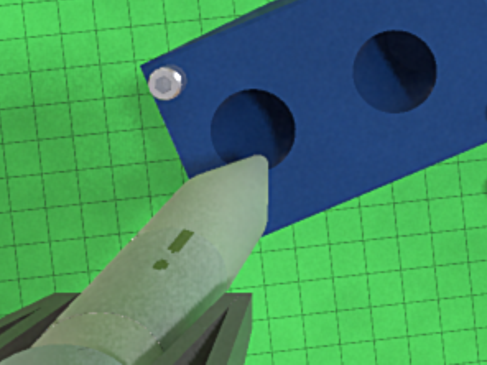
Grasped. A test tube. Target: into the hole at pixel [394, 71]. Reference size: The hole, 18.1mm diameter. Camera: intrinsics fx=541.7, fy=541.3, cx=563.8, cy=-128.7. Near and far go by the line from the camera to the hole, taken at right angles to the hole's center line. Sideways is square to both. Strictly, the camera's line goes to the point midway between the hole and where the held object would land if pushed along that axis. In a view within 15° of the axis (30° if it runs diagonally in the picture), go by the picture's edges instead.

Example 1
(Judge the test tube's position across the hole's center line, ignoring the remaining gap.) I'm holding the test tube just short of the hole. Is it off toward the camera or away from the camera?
It's off away from the camera.
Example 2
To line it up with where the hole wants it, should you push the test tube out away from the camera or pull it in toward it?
Pull in
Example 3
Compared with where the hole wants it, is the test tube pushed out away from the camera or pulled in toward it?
Pushed out
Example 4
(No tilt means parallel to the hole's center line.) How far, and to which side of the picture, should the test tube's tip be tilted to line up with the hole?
5° to the right
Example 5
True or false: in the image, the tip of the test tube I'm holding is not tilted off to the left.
False
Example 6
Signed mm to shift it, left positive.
-8.3 mm
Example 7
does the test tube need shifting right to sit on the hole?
yes
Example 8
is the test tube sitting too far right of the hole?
no
